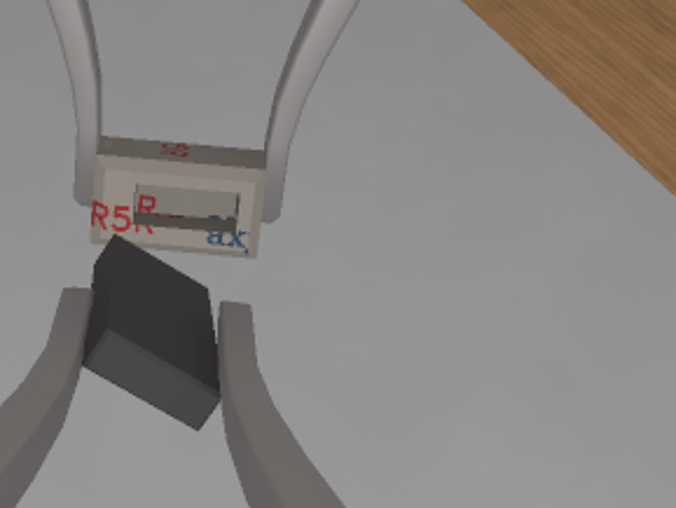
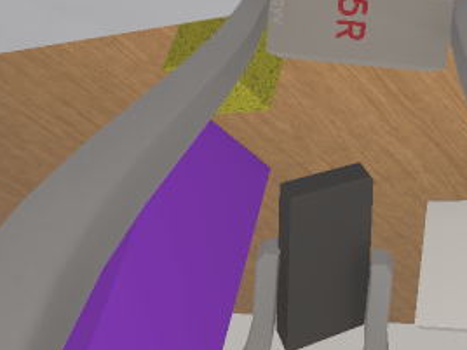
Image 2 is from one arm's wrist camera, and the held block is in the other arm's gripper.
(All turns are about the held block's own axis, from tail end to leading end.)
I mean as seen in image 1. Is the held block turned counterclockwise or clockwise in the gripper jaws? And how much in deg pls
Clockwise, 28°

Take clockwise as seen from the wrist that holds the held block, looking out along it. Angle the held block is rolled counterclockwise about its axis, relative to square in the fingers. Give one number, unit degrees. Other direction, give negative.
-28

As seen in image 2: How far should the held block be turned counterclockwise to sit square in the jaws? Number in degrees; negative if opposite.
-28

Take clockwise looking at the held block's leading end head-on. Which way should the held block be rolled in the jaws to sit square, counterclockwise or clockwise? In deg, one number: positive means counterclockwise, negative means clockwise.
-28

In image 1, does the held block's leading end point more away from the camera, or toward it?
Away
